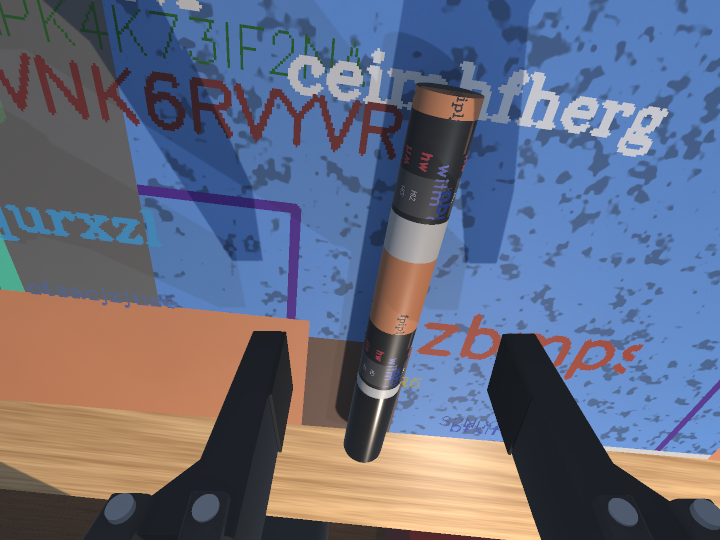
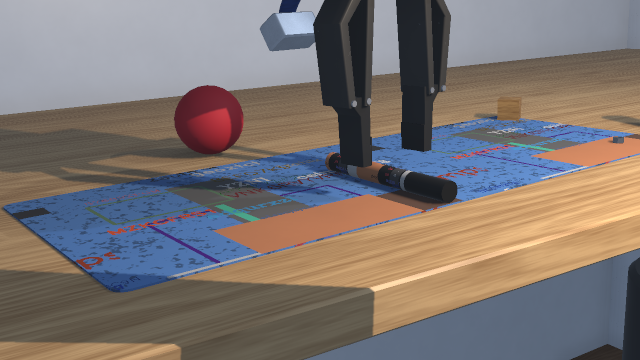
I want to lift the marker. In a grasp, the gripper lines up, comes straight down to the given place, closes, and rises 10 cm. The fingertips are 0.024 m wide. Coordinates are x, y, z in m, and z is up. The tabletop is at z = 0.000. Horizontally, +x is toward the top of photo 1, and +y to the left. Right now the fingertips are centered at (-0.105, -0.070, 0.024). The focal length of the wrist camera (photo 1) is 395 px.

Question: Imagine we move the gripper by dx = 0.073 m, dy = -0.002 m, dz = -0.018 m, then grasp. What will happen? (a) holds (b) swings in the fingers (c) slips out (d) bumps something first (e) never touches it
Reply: a

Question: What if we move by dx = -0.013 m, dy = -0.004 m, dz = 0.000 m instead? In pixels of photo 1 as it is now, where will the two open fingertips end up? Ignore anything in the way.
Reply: (305, 389) and (498, 391)

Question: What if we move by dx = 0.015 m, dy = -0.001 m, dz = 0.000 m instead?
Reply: (288, 322) and (507, 324)

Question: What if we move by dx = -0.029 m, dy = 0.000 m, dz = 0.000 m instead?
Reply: (298, 422) and (477, 424)

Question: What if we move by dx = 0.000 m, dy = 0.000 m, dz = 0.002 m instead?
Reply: (288, 366) and (496, 369)
